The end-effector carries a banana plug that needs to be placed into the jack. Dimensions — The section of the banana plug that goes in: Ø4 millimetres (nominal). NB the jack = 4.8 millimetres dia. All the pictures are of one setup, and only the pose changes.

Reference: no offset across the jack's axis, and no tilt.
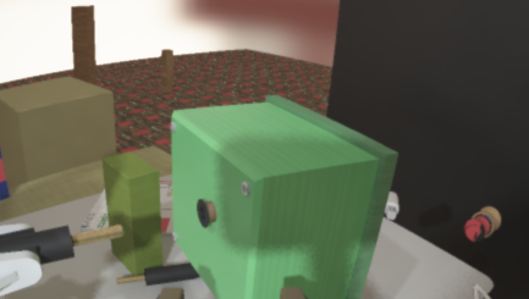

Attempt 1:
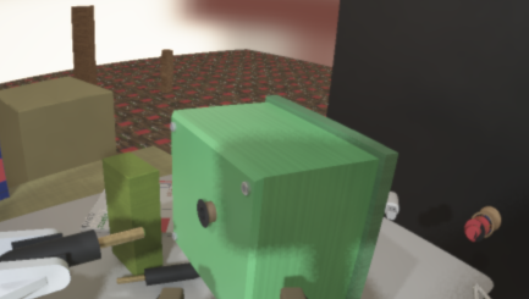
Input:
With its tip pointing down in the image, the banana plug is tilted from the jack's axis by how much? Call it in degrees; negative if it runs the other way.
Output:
-2.0
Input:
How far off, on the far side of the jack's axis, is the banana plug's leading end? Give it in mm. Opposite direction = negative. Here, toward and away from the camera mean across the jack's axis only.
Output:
9
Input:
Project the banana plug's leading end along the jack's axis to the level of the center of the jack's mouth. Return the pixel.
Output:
[195, 220]
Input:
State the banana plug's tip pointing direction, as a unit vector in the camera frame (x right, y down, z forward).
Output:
[0.86, -0.23, 0.46]
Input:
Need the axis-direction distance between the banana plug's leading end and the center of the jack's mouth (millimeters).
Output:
20 mm

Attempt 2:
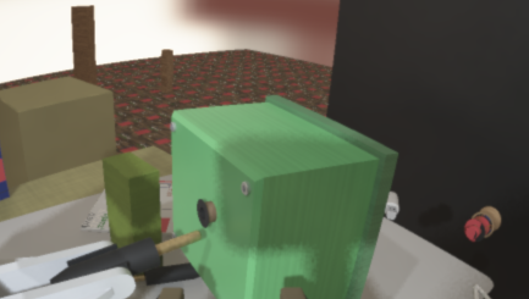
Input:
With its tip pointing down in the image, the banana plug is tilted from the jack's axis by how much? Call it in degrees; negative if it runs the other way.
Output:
-7.3
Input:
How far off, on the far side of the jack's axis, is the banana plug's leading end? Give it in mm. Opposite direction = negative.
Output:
3
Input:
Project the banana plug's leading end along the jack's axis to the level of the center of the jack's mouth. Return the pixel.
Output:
[204, 233]
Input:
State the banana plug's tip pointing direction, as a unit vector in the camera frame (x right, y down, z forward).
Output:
[0.87, -0.33, 0.38]
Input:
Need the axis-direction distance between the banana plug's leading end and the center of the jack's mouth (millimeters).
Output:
2 mm

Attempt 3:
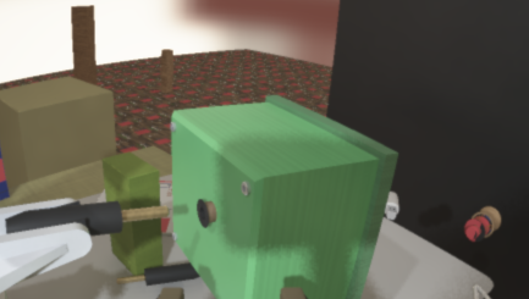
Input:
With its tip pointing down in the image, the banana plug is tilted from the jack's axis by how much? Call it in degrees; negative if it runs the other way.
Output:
4.8
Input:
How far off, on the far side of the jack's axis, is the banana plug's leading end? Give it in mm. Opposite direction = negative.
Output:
1
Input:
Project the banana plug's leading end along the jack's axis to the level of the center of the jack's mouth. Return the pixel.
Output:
[199, 204]
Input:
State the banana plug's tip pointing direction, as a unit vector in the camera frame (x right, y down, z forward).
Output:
[0.87, -0.12, 0.49]
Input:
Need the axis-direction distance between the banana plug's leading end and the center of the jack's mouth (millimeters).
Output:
12 mm

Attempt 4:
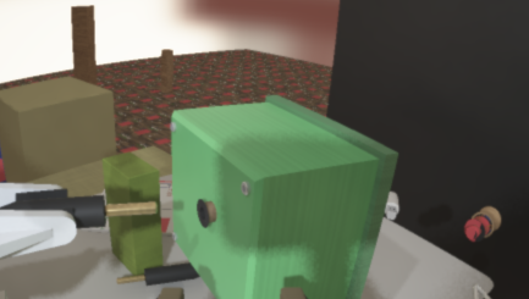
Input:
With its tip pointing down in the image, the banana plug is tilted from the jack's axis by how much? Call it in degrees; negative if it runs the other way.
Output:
8.0
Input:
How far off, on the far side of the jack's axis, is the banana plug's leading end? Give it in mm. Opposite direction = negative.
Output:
-3
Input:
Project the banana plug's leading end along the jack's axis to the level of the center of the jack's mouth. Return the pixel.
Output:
[202, 198]
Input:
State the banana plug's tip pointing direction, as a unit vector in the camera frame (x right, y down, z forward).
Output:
[0.97, -0.06, 0.22]
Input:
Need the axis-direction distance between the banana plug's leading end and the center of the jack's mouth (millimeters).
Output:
17 mm

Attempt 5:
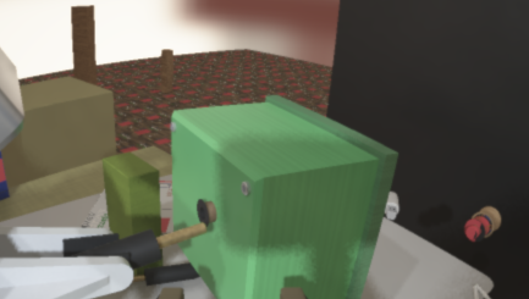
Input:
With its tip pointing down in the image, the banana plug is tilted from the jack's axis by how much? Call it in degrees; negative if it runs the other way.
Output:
-6.3
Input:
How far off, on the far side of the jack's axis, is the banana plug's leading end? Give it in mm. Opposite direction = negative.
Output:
-8
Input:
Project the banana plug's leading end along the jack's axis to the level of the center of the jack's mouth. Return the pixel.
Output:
[213, 225]
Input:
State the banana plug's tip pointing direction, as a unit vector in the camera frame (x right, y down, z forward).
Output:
[0.90, -0.31, 0.32]
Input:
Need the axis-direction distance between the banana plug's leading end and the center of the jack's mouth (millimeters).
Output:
3 mm

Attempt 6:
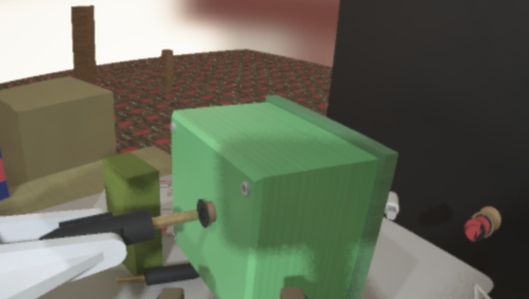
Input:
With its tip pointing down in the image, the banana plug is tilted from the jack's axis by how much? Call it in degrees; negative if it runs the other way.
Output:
-0.2
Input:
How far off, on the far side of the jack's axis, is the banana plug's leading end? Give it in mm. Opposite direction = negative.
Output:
0
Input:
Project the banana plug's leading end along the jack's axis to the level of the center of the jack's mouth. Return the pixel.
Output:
[202, 213]
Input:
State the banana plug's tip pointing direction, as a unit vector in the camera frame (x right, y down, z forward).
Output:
[0.88, -0.20, 0.42]
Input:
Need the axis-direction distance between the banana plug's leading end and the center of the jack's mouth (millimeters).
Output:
2 mm

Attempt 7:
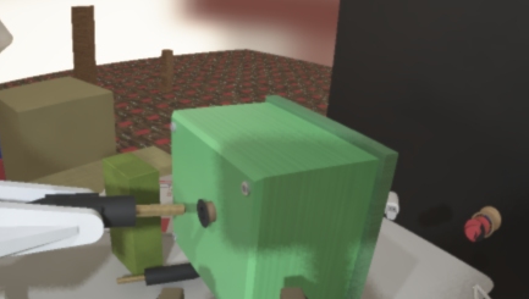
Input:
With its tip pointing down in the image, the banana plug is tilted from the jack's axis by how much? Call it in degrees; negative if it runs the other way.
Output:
9.4
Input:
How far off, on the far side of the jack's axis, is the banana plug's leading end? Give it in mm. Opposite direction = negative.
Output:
-1
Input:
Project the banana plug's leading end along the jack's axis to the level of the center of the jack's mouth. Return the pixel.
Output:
[202, 206]
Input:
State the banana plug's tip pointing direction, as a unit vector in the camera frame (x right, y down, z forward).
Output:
[0.92, -0.04, 0.38]
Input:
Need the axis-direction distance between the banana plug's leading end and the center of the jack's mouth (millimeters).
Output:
7 mm
